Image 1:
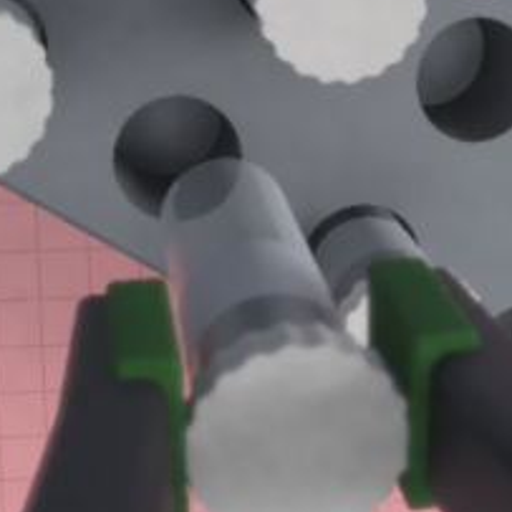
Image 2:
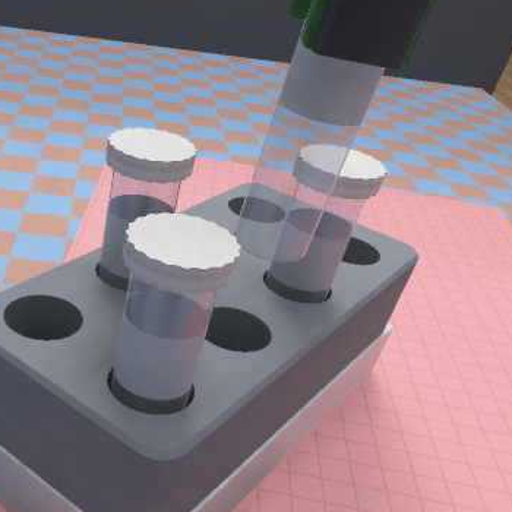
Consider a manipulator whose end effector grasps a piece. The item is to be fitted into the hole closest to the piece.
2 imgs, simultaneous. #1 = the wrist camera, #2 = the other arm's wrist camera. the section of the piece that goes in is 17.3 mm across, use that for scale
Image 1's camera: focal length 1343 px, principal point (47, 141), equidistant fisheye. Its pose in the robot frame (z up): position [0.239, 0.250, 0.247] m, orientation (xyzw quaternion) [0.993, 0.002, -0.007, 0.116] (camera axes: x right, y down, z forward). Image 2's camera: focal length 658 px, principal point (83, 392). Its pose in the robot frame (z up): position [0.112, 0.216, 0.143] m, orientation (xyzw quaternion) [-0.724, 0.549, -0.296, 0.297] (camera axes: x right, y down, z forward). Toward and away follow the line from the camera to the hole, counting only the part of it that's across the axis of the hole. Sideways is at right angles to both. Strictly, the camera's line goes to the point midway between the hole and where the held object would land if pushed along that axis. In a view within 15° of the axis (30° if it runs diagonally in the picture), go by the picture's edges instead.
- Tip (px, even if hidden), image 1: (223, 217)
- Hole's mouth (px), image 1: (177, 159)
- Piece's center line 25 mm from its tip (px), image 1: (246, 288)
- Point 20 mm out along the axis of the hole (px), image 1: (189, 195)
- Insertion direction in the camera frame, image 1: [0.01, -0.23, 0.97]
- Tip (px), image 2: (268, 245)
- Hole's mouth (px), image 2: (233, 328)
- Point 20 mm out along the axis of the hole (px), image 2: (254, 258)
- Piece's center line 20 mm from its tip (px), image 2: (299, 163)
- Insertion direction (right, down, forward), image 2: [-0.10, 0.75, 0.65]
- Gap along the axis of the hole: 21.6 mm
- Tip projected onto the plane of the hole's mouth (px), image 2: (244, 320)
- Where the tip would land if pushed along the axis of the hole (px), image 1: (207, 176)

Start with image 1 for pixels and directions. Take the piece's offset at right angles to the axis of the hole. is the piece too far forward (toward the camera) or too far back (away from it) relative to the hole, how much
too far back, 4.1 mm

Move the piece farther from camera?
No

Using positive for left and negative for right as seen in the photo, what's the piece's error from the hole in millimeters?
-3.4 mm

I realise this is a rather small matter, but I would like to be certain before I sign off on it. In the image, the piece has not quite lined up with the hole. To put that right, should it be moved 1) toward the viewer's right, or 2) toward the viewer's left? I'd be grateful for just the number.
2

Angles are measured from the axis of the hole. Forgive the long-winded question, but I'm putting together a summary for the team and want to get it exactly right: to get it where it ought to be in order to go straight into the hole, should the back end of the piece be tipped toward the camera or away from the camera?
Toward

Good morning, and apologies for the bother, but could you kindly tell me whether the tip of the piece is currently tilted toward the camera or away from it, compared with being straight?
Toward

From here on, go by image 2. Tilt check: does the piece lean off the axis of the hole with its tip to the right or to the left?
Left

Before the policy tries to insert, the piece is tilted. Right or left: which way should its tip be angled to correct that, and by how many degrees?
Right, 3.1 degrees
